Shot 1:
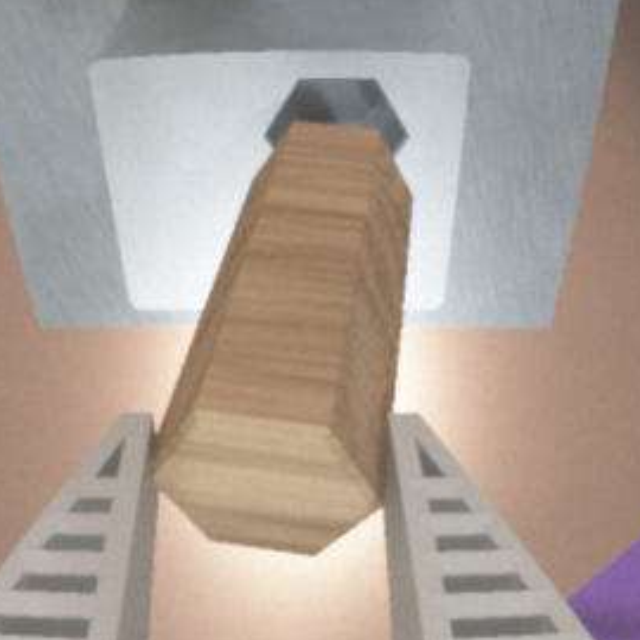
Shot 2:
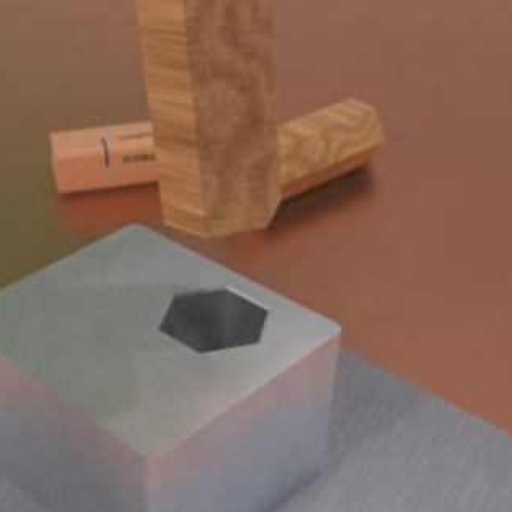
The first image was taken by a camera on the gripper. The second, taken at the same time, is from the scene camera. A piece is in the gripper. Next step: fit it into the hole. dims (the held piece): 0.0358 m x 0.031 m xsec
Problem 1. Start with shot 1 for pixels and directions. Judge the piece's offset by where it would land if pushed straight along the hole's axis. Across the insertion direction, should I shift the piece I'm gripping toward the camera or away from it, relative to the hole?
I should shift it away from the camera.
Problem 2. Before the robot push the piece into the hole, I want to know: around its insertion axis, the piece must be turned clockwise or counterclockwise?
Counterclockwise
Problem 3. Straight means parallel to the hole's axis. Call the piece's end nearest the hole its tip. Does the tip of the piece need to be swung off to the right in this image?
No.
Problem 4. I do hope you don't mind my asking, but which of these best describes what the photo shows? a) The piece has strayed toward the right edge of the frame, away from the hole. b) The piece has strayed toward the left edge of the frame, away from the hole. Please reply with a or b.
b
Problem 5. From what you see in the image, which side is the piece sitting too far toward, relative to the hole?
The left
